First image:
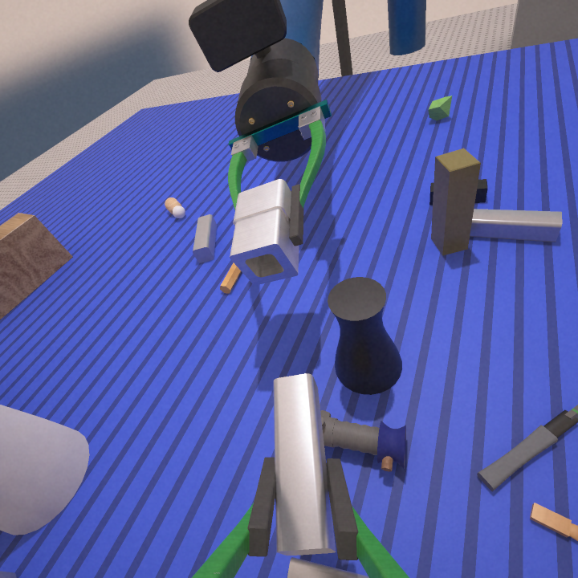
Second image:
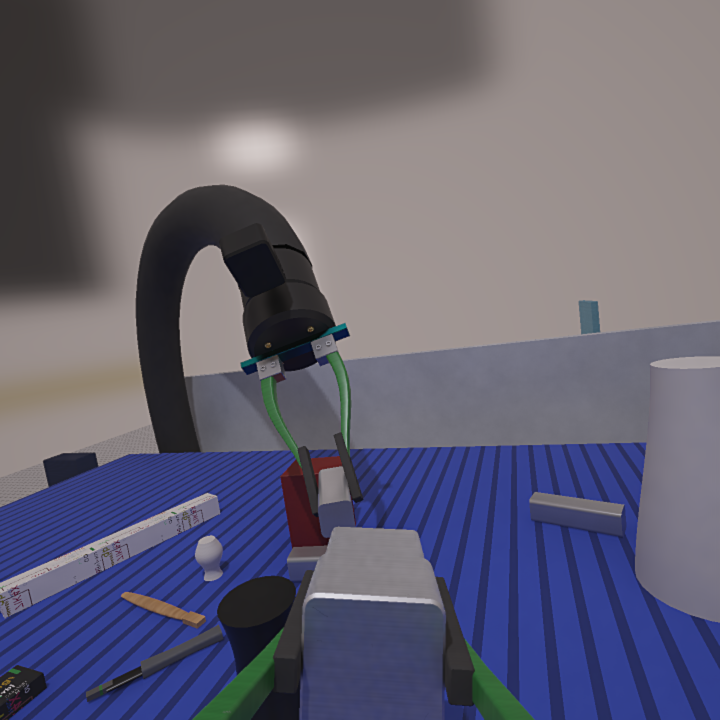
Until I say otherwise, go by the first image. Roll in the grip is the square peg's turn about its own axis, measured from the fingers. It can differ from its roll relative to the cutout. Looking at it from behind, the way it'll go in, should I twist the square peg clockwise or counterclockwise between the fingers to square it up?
clockwise
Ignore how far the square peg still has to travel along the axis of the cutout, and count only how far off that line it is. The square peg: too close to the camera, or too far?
Too close
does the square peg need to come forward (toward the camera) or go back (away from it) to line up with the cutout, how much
back, 5 mm
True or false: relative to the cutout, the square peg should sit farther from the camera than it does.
True
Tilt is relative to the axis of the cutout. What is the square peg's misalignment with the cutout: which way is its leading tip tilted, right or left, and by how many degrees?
Left, 4 degrees
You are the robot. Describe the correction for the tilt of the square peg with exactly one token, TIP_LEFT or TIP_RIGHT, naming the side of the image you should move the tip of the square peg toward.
TIP_RIGHT
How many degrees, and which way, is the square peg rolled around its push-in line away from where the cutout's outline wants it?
10° clockwise.
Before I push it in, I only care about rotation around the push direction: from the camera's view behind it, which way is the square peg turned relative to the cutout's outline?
Clockwise
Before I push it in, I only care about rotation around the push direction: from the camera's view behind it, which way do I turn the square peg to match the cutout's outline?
Counterclockwise
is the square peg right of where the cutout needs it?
yes
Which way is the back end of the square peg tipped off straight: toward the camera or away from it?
The back end is tipped toward the camera.
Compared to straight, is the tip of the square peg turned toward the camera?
No
